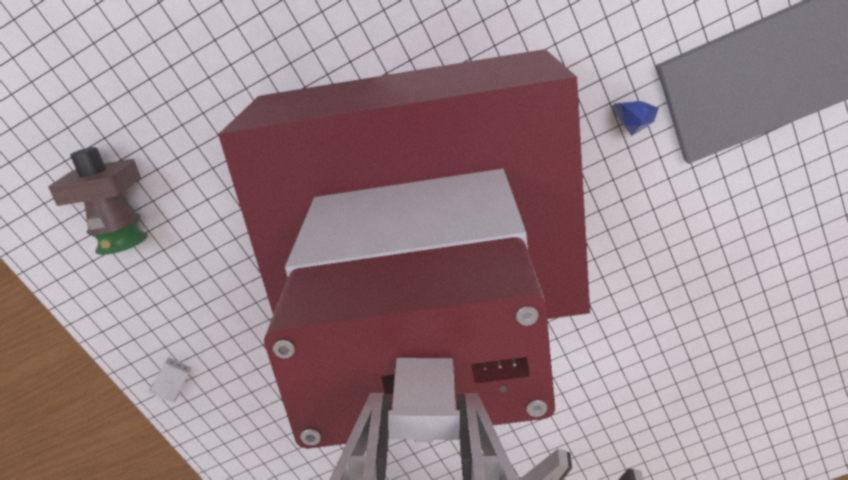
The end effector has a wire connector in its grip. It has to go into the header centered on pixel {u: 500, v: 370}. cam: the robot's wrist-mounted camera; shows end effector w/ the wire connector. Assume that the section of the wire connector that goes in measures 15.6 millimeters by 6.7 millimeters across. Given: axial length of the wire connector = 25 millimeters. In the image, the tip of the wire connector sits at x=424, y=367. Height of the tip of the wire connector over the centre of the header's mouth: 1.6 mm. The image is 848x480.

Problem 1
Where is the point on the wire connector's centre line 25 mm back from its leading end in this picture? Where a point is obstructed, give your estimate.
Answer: x=423, y=427
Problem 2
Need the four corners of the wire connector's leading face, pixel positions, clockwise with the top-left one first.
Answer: x=396, y=357, x=452, y=357, x=452, y=378, x=396, y=377
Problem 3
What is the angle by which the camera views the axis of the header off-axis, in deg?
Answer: 37 degrees
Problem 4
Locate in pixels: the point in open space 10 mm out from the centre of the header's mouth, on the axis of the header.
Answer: x=504, y=393
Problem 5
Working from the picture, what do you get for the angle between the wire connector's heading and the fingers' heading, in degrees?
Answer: 3 degrees
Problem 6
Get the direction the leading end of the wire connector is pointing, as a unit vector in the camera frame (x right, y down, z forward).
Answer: [0.01, -0.39, 0.92]
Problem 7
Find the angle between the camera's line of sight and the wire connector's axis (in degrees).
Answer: 34 degrees
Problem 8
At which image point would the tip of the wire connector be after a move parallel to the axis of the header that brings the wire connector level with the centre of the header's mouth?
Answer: x=424, y=364
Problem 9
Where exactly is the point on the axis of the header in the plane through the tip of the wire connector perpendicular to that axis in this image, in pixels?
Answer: x=501, y=373
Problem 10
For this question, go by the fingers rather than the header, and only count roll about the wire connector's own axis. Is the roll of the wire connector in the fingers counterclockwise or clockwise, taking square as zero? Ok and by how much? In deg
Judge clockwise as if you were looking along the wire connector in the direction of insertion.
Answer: 0 degrees
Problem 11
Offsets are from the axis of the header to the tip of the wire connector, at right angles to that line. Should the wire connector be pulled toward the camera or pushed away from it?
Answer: pushed
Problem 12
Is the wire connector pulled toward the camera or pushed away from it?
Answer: pulled
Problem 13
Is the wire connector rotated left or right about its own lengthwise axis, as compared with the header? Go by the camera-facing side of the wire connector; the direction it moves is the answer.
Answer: right
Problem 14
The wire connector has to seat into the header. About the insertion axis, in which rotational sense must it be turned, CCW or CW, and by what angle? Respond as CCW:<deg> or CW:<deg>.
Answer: CCW:9
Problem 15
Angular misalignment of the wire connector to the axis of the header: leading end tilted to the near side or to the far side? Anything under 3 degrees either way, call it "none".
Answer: none
